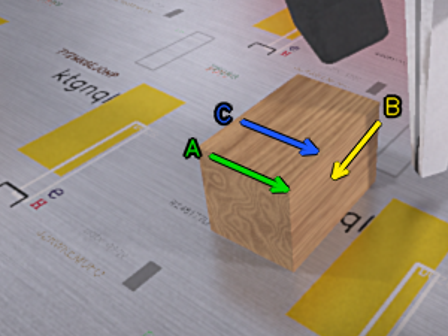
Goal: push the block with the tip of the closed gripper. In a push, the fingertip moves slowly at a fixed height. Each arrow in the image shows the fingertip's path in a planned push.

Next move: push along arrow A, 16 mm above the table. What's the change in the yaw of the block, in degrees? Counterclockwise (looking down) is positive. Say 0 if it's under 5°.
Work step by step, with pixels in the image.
The push goes from (211, 156) to (286, 189).
In the image, it goes mostly right.
The center of mass is at (295, 165). Projected to the push's height, it's at (296, 182).
The push's line passes below the center of mass.
Pushing right, below the center of mass, turns it counterclockwise.
Answer: 13
